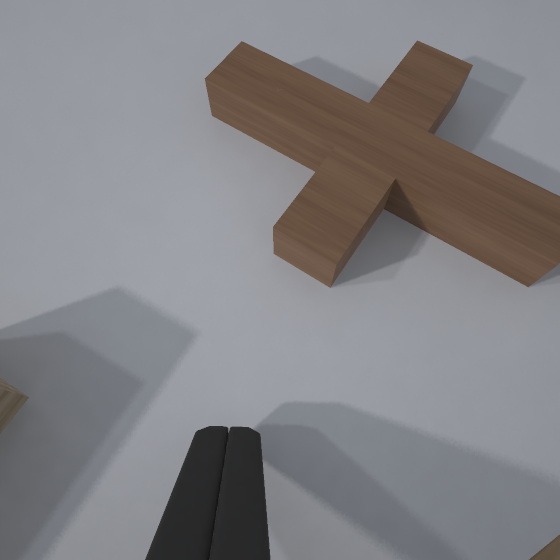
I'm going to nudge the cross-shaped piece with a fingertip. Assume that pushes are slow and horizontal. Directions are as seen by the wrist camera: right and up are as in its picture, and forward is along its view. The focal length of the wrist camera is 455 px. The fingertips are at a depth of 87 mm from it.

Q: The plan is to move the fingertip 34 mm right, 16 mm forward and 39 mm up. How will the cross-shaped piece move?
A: It slides along with almost no turn.
